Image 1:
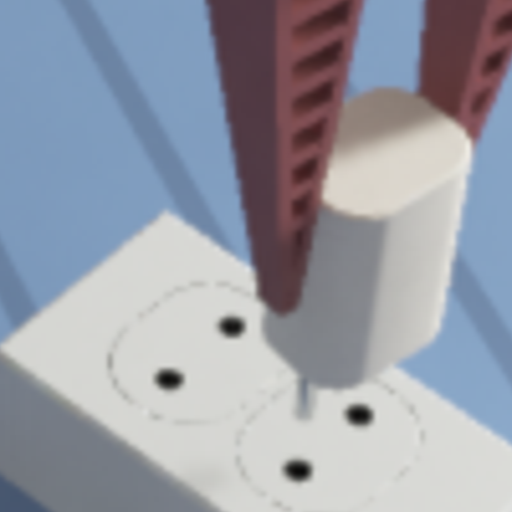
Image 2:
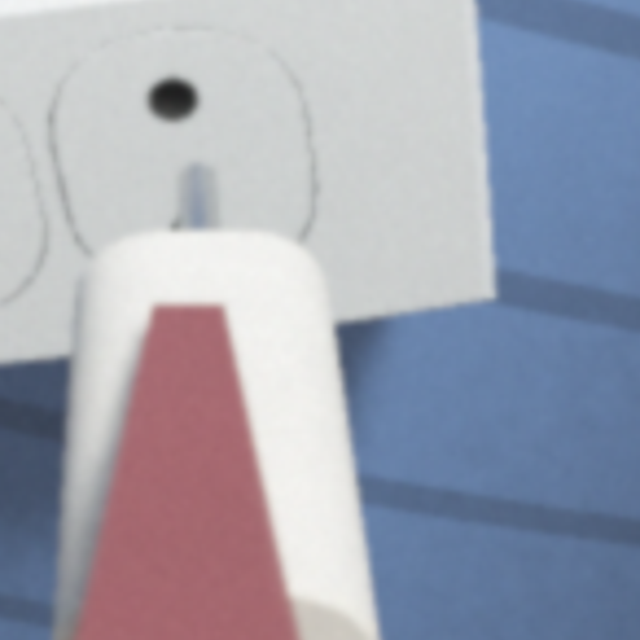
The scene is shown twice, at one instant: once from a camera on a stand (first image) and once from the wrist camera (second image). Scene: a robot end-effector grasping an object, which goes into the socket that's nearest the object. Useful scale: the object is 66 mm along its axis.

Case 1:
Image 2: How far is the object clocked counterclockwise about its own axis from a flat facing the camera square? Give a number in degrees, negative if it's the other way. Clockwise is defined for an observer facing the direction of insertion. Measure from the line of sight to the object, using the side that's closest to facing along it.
-2

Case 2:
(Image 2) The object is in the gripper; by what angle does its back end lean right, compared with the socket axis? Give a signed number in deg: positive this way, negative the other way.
0

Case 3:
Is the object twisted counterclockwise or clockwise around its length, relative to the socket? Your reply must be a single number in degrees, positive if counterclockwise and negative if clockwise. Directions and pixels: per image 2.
-8

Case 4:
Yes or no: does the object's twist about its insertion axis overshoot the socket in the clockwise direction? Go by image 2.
Yes
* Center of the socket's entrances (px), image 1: [328, 442]
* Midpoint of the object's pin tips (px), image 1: [340, 391]
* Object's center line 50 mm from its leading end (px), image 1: [367, 211]
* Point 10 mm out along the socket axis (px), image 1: [333, 410]
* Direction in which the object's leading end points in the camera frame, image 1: [-0.06, 0.62, 0.78]
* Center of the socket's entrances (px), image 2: [184, 167]
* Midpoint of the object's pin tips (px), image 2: [197, 248]
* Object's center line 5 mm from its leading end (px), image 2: [198, 274]
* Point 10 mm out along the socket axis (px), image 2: [186, 214]
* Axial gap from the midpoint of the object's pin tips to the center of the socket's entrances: 16.7 mm
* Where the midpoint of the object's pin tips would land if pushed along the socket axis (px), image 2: [193, 166]
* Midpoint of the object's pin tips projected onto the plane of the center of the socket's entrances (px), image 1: [332, 445]

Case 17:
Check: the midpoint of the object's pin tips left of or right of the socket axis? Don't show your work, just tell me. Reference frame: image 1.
Right

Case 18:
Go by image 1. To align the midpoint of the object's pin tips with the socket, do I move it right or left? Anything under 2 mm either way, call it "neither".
neither
